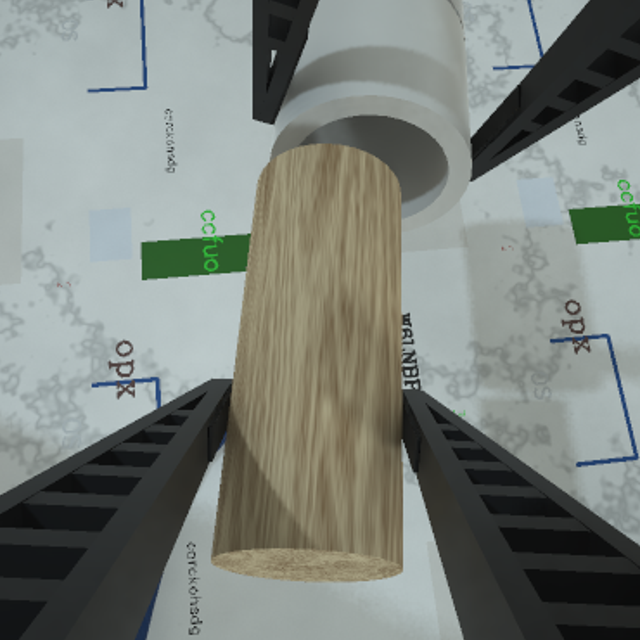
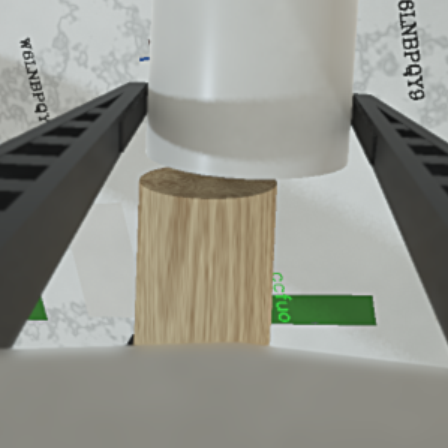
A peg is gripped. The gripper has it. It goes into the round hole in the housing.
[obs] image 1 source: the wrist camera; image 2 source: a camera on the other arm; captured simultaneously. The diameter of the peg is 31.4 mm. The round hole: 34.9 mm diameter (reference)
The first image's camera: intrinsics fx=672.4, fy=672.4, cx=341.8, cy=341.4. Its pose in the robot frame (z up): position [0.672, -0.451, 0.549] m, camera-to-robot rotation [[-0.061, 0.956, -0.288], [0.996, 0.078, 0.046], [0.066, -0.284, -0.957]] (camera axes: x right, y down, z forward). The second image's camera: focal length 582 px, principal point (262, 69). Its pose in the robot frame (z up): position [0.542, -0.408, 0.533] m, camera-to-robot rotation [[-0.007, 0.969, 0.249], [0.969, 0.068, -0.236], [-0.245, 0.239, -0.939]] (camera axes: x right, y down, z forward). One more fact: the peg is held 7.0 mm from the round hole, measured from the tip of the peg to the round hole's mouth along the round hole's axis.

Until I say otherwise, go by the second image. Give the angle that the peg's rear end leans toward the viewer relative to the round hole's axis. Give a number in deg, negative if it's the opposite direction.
0
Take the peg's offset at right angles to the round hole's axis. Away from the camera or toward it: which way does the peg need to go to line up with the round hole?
toward
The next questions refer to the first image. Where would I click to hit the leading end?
(328, 195)
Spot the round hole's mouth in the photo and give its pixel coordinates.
(369, 174)
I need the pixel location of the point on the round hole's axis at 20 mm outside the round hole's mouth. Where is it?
(367, 247)
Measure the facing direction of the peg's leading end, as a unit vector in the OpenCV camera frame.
[0.04, -0.88, 0.47]
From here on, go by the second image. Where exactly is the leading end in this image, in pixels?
(208, 179)
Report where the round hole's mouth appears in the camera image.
(247, 153)
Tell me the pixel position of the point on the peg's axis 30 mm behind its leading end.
(204, 307)
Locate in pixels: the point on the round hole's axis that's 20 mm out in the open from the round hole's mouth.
(242, 240)
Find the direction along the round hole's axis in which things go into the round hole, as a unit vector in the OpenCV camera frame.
[0.05, -1.00, -0.06]
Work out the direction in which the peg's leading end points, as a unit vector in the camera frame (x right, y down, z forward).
[0.04, -1.00, -0.06]
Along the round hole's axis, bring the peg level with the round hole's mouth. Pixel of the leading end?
(210, 149)
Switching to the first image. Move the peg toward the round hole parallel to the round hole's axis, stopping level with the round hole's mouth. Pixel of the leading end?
(330, 171)
